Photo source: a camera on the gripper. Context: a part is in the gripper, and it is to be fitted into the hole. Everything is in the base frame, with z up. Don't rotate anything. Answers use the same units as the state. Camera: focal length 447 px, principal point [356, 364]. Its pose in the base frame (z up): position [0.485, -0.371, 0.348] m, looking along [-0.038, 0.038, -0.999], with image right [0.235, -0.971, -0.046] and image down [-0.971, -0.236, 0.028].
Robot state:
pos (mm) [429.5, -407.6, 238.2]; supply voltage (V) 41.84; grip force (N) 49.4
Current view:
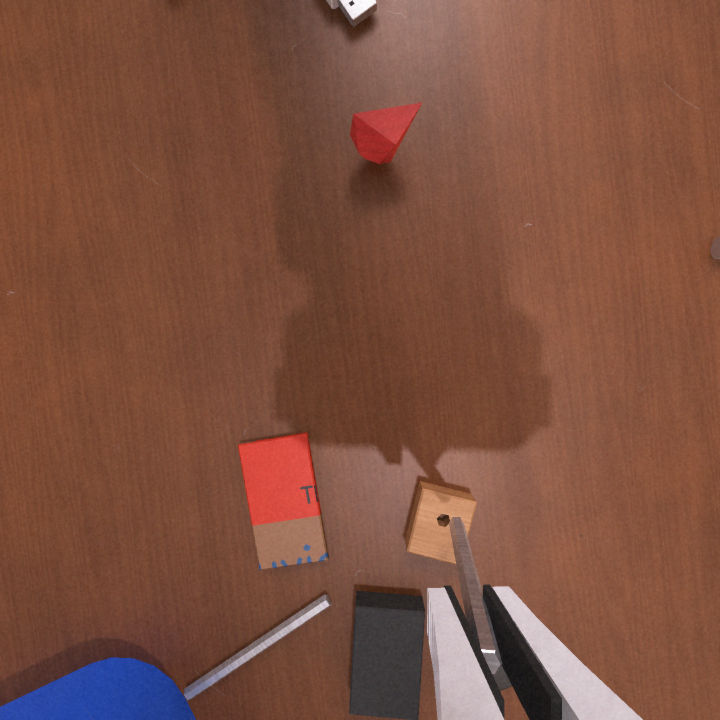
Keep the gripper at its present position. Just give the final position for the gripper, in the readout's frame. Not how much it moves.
[429.5, -407.6, 238.2]
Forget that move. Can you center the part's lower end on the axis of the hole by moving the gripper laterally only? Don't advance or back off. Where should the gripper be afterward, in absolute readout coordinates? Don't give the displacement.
[423.6, -407.0, 238.2]
